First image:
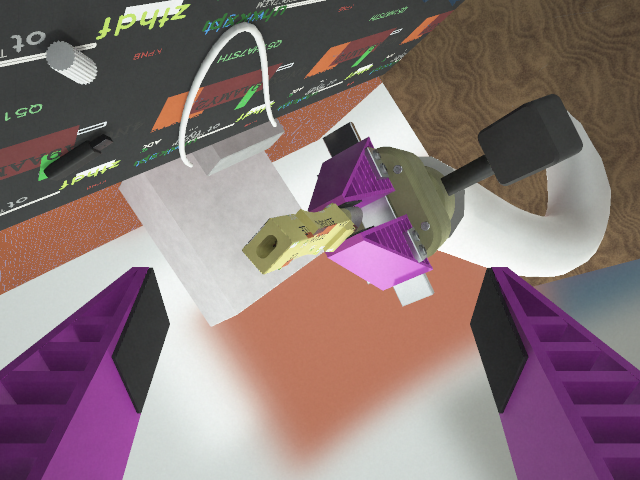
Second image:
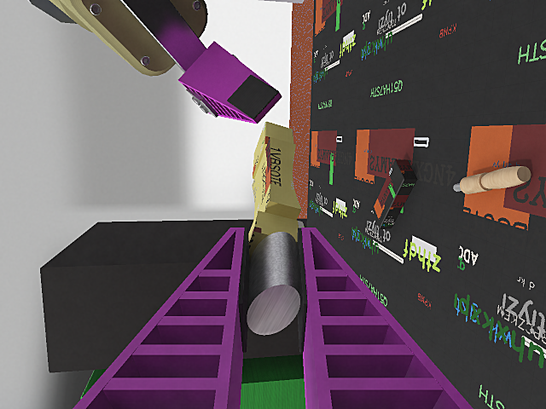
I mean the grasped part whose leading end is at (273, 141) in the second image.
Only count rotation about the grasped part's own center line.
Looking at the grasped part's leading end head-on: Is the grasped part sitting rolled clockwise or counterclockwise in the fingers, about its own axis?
counterclockwise
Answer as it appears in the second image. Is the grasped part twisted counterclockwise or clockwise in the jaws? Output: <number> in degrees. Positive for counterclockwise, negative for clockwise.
-18
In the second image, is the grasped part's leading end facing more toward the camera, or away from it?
away
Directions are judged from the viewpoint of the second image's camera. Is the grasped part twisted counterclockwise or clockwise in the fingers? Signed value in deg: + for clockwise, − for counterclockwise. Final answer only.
18
